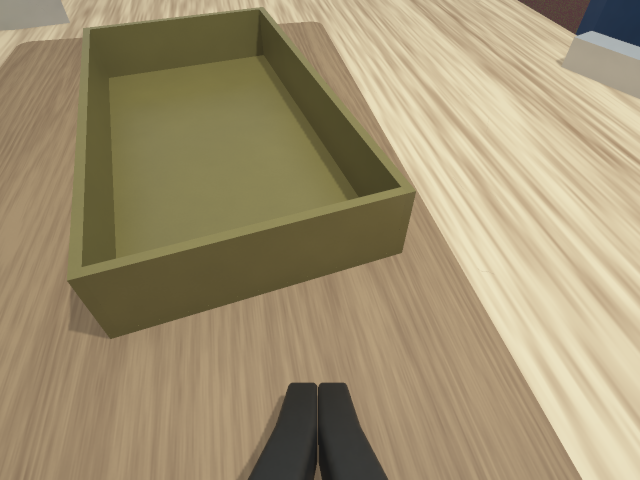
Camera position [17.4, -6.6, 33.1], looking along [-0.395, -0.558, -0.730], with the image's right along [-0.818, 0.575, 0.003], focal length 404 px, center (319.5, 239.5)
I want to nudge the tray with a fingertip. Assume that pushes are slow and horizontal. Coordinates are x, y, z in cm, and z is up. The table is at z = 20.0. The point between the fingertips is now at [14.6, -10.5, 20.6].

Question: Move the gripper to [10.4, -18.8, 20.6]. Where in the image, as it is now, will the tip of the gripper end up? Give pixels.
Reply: [291, 202]

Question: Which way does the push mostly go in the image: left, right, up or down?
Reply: up

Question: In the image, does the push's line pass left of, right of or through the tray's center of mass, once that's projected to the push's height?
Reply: Right of it

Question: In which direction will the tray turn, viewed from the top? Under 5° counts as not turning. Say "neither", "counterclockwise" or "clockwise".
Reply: counterclockwise
